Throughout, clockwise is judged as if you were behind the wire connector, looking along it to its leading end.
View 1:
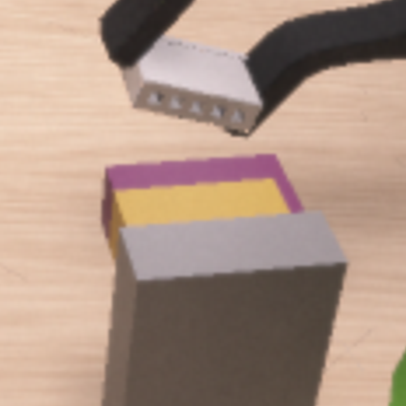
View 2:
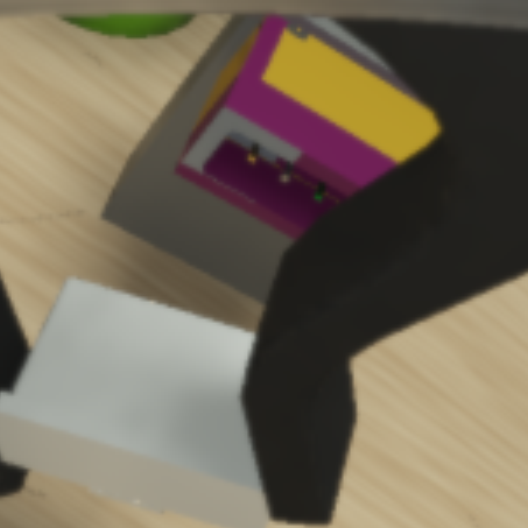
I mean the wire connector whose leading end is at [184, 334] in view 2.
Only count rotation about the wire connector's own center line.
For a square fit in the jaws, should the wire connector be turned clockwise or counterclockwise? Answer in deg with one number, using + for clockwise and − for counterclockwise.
-20
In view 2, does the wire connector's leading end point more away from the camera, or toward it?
away
